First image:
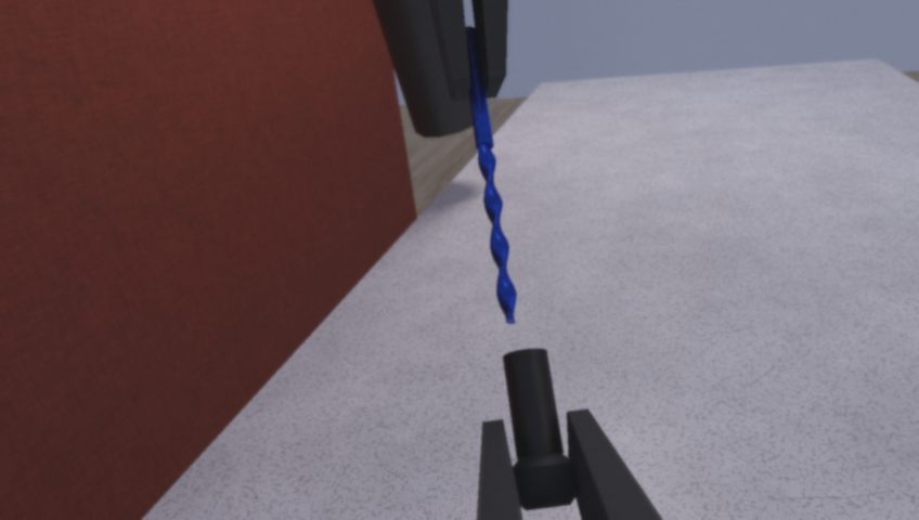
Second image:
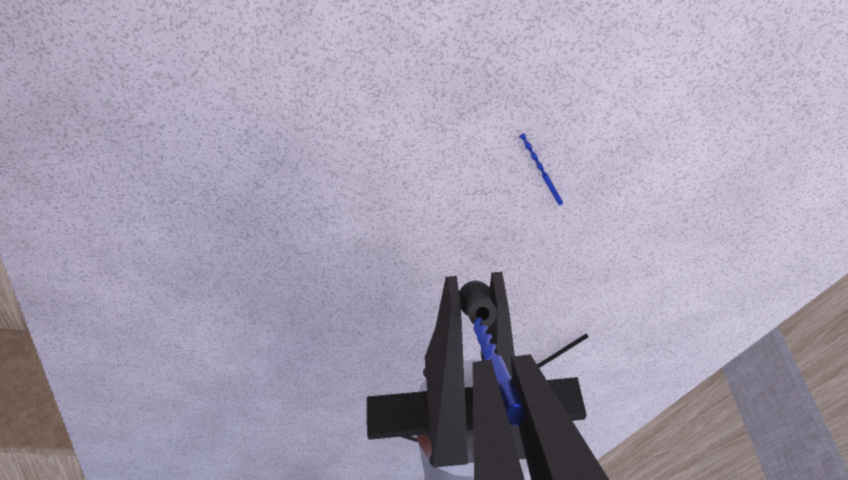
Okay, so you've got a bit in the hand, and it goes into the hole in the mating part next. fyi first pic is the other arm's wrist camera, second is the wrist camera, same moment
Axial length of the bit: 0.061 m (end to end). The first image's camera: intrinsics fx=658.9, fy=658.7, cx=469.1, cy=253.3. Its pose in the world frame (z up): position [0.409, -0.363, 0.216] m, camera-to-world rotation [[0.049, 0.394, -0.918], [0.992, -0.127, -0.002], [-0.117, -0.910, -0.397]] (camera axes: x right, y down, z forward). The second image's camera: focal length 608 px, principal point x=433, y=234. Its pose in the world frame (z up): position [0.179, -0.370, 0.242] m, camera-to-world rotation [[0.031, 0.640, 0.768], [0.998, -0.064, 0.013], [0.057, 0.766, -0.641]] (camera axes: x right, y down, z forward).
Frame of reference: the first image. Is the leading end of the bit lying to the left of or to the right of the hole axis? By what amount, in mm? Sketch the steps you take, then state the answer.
Leading end at x=510, y=321, hole at x=524, y=354
Gap along the axis ≈ 5.4 mm
Pushed straight in, it lands at x=515, y=353
Its miss has a component of 9.3 px left
Scale that way ≈ 6.07 px/mm
Offset = 9.3 / 6.07 = 1.5 mm
Answer: left, 1.5 mm
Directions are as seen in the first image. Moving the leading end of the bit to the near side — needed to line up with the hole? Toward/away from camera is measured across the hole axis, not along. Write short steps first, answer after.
The first image: leading end at x=510, y=321, hole at x=524, y=354
The second image: leading end at x=478, y=324, hole at x=482, y=313
Let g be the gap along the axis, d the offset away from the first image's camera, and s the offset to the right in the first image
s ≈ -1.5 mm
In the first image it looks 5.6 mm out along the axis: 0.98 g - 0.22 d = 5.6
In the second image it looks 1.9 mm out along the axis: 0.23 g - 0.88 d + 0.41 s = 1.9
Solving: g = 5.4 mm, d = -1.4 mm
Answer: no
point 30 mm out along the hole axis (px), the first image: x=500, y=194
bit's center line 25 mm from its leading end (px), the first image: x=491, y=189
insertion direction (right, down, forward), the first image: [0.12, 0.92, -0.38]
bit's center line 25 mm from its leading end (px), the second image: x=489, y=350
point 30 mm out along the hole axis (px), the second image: x=496, y=343
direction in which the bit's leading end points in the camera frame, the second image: [-0.02, -0.08, 1.00]
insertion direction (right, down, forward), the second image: [-0.02, -0.08, 1.00]
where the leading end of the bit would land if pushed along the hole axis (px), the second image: x=476, y=319
